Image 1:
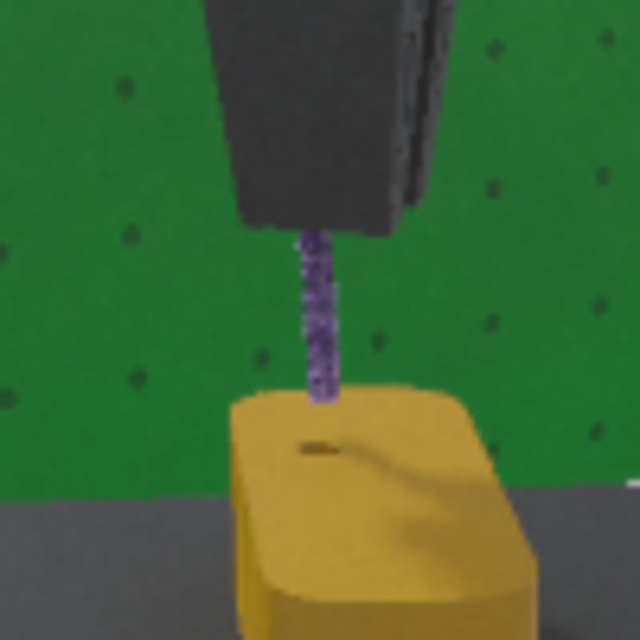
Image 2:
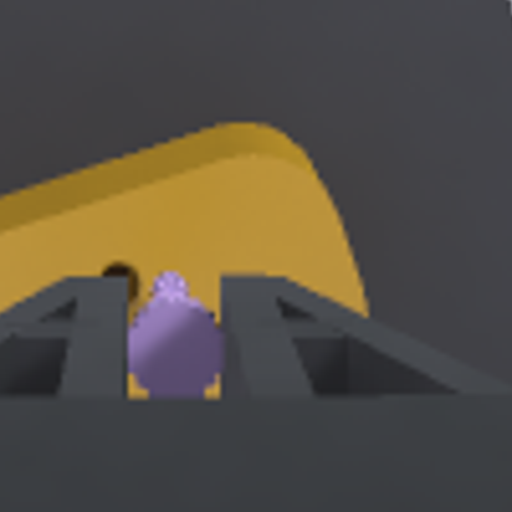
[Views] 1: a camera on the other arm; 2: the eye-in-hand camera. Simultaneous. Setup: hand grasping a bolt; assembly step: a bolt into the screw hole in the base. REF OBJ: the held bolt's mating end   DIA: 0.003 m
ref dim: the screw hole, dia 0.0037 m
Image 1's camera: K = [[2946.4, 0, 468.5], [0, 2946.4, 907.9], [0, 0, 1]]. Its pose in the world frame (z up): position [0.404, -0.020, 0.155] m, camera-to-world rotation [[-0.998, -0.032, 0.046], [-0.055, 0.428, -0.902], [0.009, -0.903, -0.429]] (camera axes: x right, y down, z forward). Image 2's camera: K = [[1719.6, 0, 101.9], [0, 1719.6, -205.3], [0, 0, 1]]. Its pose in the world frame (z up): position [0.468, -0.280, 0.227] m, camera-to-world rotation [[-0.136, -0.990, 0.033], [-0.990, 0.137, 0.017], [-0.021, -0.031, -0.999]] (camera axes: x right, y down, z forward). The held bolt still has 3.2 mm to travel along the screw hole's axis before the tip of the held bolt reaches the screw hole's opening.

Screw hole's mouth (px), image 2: x=118, y=286
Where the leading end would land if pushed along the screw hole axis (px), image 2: x=168, y=279
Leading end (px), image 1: x=324, y=399
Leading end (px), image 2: x=169, y=289
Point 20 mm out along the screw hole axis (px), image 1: x=317, y=222
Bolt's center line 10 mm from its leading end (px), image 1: x=318, y=288
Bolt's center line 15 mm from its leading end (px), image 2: x=173, y=331
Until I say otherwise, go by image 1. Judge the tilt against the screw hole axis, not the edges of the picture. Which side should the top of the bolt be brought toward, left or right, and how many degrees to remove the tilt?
Right, 3°
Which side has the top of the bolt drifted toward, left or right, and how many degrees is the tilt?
Left, 3°
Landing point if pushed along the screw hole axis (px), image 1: x=325, y=434
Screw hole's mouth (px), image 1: x=320, y=448
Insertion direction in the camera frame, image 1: [-0.01, 0.90, 0.43]
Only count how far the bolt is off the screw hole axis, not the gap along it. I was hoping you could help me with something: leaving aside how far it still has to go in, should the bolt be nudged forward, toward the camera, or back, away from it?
forward
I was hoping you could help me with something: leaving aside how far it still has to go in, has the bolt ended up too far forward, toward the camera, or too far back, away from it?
back
